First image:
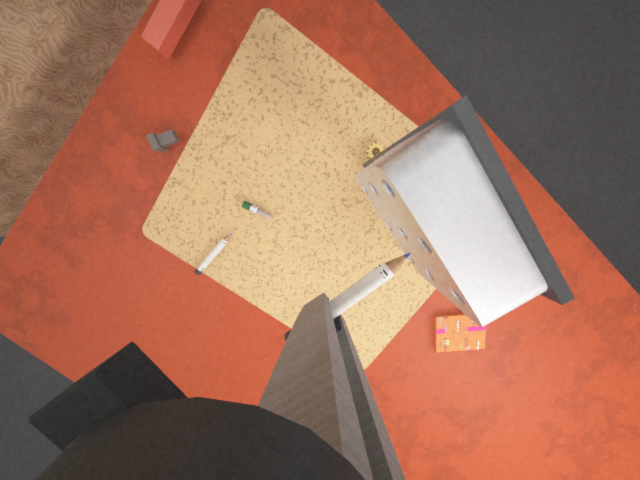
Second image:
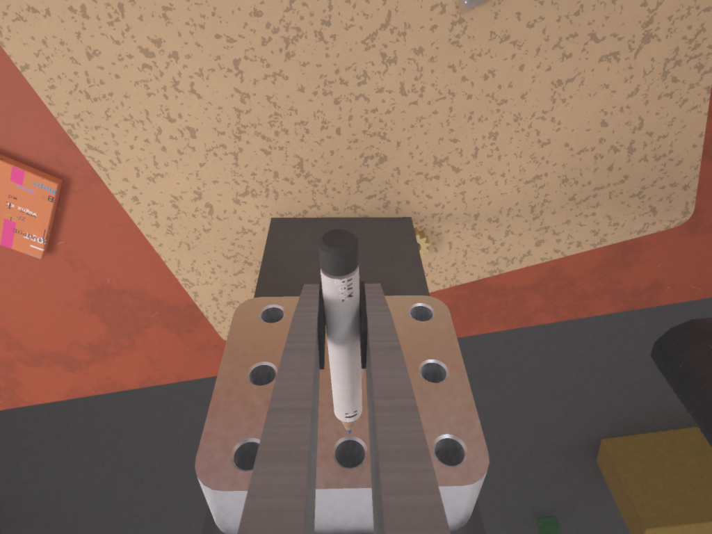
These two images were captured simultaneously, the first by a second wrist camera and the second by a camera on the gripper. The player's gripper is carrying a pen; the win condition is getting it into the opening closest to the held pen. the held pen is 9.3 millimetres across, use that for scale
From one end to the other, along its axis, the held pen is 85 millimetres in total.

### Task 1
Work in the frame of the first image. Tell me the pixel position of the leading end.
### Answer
(410, 253)
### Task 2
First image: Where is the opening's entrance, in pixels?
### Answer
(425, 246)
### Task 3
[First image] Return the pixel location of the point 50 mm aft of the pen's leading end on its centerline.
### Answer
(336, 306)
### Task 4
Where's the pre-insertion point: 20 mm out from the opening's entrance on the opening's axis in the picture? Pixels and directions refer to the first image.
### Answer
(392, 266)
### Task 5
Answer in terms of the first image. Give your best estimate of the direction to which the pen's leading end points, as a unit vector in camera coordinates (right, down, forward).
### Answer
[0.79, -0.60, -0.09]
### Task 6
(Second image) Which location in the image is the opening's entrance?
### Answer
(350, 452)
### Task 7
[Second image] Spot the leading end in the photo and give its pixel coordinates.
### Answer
(349, 432)
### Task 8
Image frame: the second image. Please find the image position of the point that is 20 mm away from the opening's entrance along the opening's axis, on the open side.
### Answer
(350, 419)
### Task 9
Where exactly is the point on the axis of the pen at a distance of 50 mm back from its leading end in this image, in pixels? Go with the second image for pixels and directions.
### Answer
(343, 338)
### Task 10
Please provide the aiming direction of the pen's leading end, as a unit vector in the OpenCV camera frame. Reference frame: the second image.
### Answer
[0.02, 0.76, 0.65]
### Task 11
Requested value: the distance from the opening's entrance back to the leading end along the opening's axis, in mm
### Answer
7.8 mm
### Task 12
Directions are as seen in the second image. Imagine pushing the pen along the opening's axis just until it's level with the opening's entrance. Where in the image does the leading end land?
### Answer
(349, 444)
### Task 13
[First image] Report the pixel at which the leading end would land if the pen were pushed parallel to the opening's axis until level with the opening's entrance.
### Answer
(422, 245)
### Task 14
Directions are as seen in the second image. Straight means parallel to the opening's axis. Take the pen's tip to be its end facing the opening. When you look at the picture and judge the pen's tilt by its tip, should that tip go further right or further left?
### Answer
The tip should go further left.
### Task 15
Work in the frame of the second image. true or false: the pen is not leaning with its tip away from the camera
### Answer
false
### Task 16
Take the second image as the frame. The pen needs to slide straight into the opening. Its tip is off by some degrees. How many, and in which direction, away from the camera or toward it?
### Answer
3 degrees, away from the camera.
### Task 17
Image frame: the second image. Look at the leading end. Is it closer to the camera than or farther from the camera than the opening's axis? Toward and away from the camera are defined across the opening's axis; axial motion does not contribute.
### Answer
farther
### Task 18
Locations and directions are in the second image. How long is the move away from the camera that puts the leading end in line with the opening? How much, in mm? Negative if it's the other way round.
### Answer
-2.9
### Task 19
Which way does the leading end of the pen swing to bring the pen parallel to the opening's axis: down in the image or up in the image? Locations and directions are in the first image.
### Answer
down
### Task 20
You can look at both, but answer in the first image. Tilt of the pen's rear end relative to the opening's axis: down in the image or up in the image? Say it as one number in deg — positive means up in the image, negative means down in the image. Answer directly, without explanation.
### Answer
-3
